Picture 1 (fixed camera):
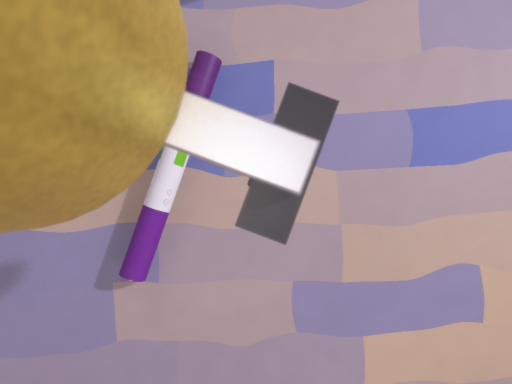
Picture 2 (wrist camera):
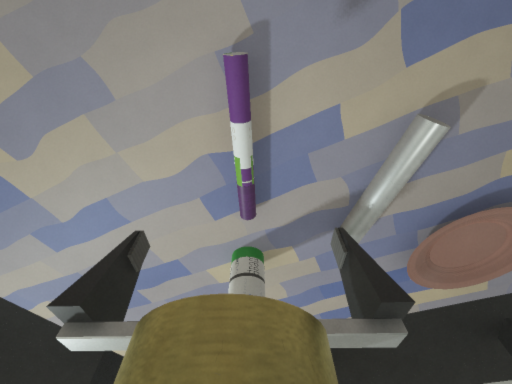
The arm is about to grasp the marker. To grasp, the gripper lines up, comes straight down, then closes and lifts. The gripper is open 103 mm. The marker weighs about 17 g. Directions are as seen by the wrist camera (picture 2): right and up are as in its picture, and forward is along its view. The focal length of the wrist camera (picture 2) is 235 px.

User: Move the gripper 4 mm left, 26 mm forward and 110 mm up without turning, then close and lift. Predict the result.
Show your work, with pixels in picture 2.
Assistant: Open fingertips: (159, 66) and (313, 63)
Their height above the table: 7 mm
Way in: clear.
The fingers overlap it by 9 mm from their tips.
Width at the pads: 15 mm
Once gripped, the pads press on it head-on.
Weight: about 17 g
Center of mass: (243, 151), 64 mm horizontally from the middle of where it's gripped
The pads can hold that.
Answer: It's held firmly, and lifts cleanly.

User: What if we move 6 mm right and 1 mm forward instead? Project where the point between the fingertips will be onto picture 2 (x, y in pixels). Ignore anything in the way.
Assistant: (250, 236)

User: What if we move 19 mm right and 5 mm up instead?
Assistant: (273, 227)

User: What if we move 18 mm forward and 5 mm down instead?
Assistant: (241, 239)

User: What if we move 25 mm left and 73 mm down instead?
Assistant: (194, 368)

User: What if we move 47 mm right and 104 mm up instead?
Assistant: (324, 49)

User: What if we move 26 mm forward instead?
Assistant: (242, 229)

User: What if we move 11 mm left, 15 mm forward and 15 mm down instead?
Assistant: (224, 256)
